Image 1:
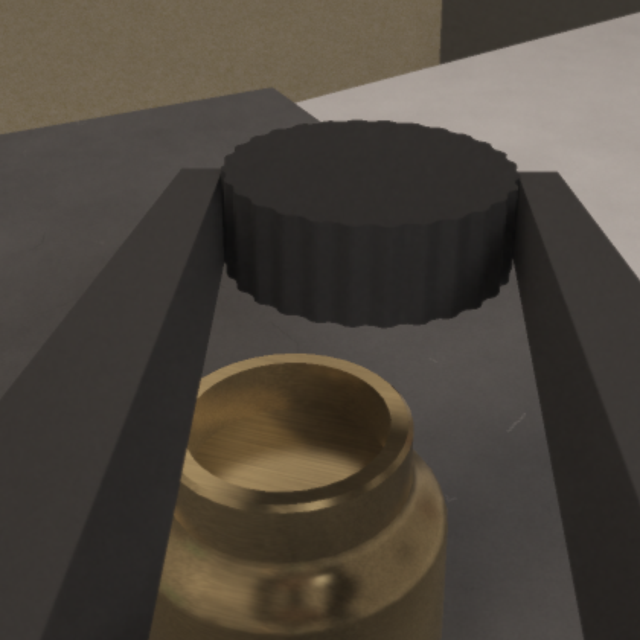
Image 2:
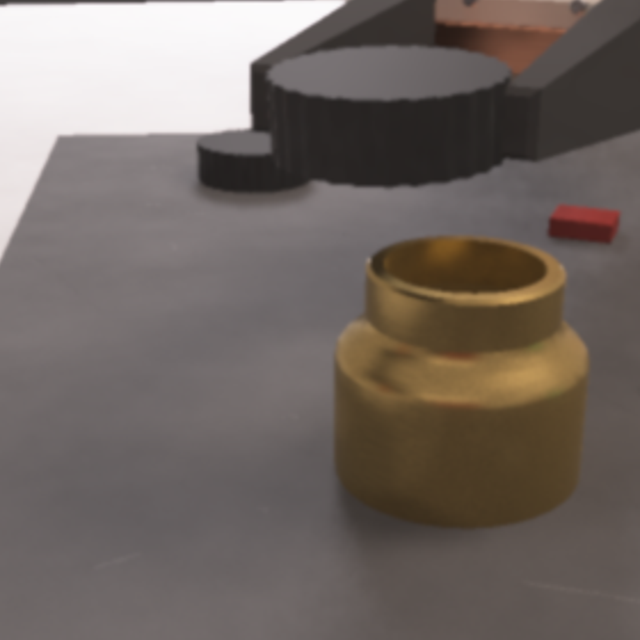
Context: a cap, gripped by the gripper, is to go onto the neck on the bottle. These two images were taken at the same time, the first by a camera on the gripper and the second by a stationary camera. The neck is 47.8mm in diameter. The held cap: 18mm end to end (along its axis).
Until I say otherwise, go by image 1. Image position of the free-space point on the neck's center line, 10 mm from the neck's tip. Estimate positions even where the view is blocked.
(286, 378)
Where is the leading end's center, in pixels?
(368, 257)
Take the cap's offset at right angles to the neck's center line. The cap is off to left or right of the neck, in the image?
Right
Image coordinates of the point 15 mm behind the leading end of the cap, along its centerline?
(370, 182)
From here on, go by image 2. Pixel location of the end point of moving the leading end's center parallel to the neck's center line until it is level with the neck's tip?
(388, 272)
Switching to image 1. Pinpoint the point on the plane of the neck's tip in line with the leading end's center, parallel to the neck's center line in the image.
(367, 384)
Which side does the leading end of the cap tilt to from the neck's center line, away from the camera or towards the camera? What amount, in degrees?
Towards, 3.1 degrees
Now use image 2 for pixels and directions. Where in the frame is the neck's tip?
(465, 265)
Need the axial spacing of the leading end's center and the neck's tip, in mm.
28.9 mm
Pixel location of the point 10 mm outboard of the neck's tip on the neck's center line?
(467, 224)
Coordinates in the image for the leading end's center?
(390, 150)
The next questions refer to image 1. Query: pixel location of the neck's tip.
(288, 421)
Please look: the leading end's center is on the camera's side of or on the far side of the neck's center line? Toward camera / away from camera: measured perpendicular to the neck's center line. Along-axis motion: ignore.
Far side
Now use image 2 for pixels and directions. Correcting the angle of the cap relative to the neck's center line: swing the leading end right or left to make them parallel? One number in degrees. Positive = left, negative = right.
2.0
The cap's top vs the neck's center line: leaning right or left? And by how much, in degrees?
Left, 2.0 degrees
